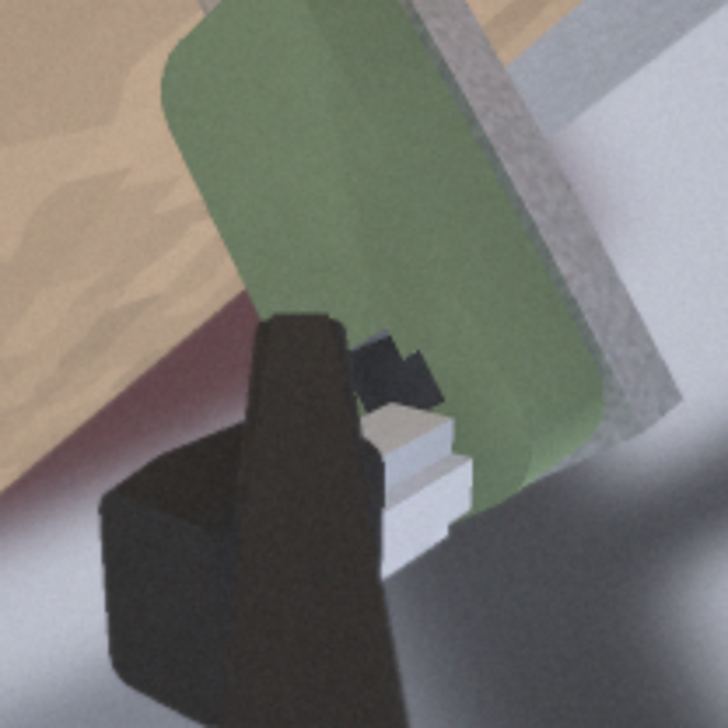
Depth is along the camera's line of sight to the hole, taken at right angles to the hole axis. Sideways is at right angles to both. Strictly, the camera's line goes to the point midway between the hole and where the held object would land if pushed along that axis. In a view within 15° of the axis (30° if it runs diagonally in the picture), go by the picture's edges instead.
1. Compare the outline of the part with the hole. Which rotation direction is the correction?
Counterclockwise
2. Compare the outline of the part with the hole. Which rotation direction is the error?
Clockwise
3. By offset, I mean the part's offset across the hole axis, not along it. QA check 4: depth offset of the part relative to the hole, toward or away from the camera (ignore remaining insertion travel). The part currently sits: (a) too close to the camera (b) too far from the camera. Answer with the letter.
a
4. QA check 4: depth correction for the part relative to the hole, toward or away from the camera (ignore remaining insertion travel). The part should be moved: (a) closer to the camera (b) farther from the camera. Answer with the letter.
b
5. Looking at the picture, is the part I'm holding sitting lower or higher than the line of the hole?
lower
